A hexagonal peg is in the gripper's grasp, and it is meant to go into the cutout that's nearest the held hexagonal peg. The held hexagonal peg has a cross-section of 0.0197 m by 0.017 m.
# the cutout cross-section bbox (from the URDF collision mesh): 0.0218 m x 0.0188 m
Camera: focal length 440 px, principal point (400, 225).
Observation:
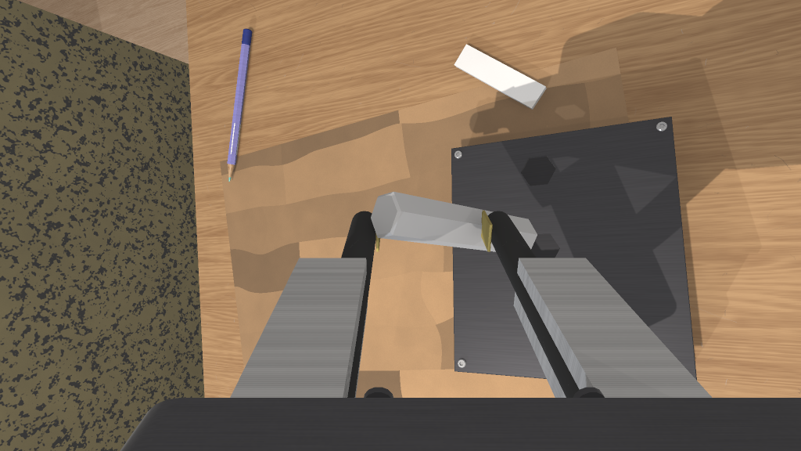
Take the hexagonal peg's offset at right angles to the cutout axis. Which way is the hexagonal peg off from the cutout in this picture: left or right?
left
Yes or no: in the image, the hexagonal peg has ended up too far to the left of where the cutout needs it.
Yes
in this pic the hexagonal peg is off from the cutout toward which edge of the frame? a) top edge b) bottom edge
a
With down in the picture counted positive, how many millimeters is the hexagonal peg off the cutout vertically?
-1.3 mm
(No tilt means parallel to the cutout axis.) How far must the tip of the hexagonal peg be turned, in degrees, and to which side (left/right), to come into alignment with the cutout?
26 degrees, left
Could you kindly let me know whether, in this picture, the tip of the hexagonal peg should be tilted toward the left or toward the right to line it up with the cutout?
The tip should be tilted toward the left.
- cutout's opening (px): (541, 249)
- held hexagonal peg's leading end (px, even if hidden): (522, 236)
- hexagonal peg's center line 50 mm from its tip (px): (453, 225)
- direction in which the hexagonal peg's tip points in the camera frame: [0.78, 0.11, 0.61]
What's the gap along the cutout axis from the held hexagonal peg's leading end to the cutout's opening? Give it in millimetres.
Unclear from nearly end-on: about 44 to 73 mm. A side view would help.
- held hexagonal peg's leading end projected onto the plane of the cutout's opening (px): (538, 247)
